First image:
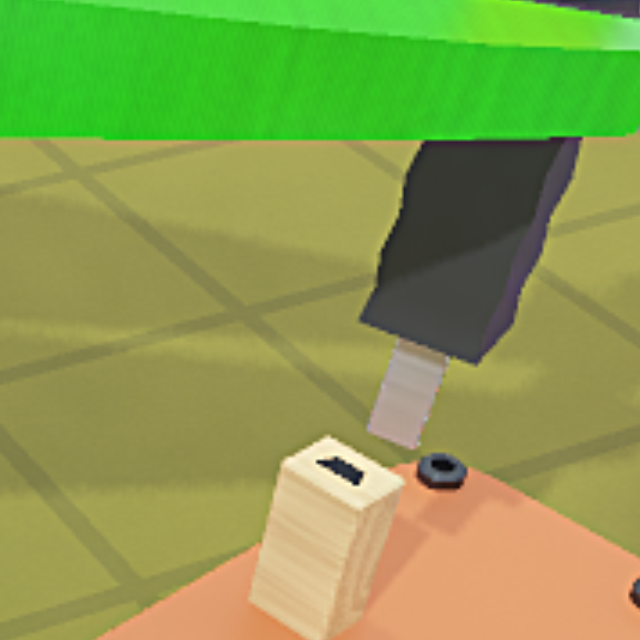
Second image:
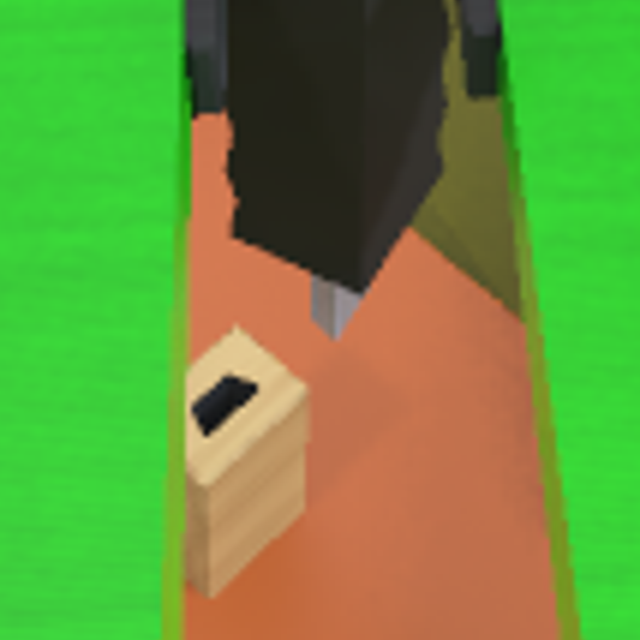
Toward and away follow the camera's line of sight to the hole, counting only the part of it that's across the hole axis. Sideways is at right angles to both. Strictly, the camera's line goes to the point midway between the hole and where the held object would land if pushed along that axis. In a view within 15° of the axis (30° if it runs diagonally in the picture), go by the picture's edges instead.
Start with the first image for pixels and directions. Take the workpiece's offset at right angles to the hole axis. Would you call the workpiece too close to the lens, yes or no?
Yes

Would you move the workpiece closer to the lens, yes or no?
No

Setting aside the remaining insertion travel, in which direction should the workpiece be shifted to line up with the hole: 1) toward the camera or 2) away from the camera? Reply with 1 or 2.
2

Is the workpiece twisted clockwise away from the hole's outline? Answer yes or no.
No

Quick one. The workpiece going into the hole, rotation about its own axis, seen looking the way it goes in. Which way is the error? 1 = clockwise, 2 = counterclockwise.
2

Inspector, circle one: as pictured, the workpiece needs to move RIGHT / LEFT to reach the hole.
Left

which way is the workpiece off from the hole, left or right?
right

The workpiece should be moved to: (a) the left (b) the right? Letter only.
a

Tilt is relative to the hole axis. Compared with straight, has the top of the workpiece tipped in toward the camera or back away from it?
It has tipped 2 degrees back away from the camera.

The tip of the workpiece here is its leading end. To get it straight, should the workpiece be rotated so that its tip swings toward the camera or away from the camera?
Away from the camera

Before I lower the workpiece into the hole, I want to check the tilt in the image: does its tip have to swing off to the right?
Yes

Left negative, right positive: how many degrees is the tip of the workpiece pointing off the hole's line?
-3°
